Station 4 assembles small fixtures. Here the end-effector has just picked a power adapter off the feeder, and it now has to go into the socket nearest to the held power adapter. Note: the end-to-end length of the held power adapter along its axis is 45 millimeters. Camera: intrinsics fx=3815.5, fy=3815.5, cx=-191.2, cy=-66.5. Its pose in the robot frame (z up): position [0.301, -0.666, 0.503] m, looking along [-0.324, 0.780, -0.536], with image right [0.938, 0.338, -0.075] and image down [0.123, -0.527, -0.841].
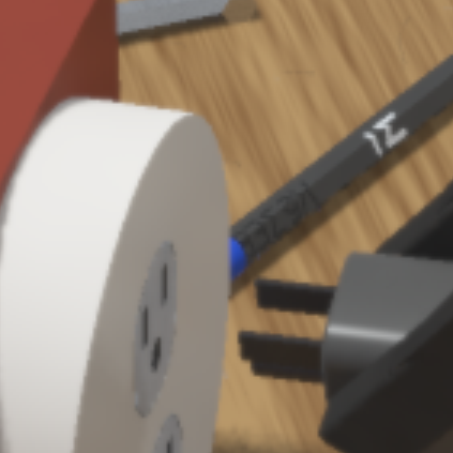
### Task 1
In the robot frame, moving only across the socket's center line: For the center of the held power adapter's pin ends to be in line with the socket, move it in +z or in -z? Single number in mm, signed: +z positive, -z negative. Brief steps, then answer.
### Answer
Move down in the image ≈ 0.9 mm, along [0.00, -0.64, -0.77]
Move away from the camera ≈ 4.6 mm, along [0.00, 0.77, -0.64]
z: 0.9 × -0.77 + 4.6 × -0.64 = -3.6 mm
Answer: -3.6

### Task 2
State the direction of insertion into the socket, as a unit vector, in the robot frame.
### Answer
[-1.00, 0.00, 0.00]

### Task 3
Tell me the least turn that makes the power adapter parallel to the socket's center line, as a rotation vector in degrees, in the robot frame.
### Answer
[0, 2, -1]

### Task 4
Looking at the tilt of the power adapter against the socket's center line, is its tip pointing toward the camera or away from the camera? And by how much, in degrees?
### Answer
away, 1°

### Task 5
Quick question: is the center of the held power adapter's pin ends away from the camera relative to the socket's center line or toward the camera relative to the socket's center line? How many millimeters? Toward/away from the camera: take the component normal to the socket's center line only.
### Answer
Can't tell exactly from this view: somewhere between 8.0 mm toward and 3.0 mm away. A closer look or another angle would help.

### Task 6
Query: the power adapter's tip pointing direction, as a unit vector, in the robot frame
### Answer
[-1.00, -0.01, -0.04]

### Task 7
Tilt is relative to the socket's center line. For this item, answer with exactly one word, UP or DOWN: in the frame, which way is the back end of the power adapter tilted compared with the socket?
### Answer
UP

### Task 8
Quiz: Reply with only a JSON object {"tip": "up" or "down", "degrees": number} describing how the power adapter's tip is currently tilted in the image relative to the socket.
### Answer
{"tip": "down", "degrees": 2}

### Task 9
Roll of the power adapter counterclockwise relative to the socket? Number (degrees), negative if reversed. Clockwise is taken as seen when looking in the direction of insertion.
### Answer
9
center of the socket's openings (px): [155, 328]
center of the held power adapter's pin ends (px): [250, 339]
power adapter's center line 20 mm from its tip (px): [362, 352]
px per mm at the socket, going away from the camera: 1.3
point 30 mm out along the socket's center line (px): [321, 355]
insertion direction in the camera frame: [-0.94, -0.12, 0.32]
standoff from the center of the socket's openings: 18.1 mm
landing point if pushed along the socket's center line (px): [150, 323]
